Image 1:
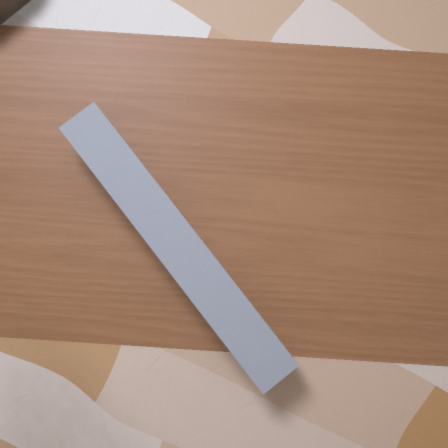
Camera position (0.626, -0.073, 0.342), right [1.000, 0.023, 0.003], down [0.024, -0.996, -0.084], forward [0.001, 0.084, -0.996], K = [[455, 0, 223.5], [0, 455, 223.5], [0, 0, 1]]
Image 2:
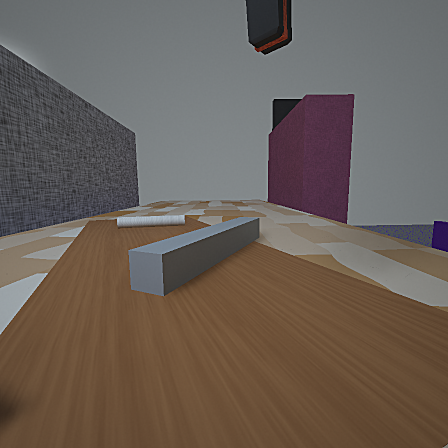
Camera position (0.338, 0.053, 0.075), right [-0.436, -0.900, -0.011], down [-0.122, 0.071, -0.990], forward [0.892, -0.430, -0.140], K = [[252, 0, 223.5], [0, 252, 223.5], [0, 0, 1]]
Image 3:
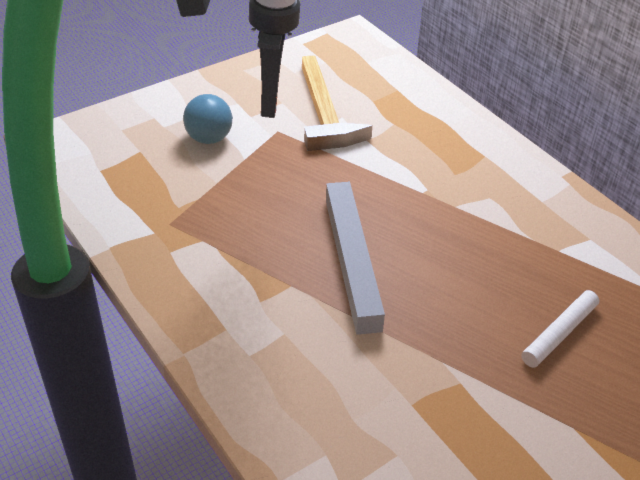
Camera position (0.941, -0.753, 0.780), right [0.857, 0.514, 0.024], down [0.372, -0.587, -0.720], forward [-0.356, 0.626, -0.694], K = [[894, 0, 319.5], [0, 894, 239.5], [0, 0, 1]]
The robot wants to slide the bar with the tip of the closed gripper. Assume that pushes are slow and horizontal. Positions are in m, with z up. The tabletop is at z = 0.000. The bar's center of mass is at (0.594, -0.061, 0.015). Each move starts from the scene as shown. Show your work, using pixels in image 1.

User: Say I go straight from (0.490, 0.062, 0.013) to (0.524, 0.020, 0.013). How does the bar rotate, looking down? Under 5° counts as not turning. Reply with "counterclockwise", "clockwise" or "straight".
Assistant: Center of mass: (178, 245)
Path: (43, 77) to (86, 132)
Looking along the push, its line passes 0.003 m right of the center of mass.
That leaves almost no lever to turn it.
Answer: straight

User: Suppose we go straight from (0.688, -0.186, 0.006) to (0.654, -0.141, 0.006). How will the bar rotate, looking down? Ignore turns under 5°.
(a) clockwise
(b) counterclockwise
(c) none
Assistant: Center of mass: (178, 245)
Path: (305, 423) to (258, 358)
Looking along the push, its line passes 0.001 m left of the center of mass.
That leaves almost no lever to turn it.
Answer: c

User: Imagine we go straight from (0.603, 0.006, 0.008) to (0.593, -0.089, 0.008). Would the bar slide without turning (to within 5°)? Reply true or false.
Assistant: Center of mass: (178, 245)
Path: (193, 156) to (177, 283)
Looking along the push, its line passes 0.002 m left of the center of mass.
That leaves almost no lever to turn it.
Answer: true
